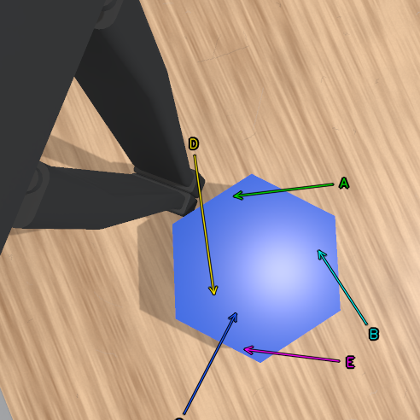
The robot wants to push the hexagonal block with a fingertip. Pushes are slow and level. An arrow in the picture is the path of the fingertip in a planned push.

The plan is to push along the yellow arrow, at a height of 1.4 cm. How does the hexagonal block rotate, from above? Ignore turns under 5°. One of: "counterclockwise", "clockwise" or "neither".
counterclockwise
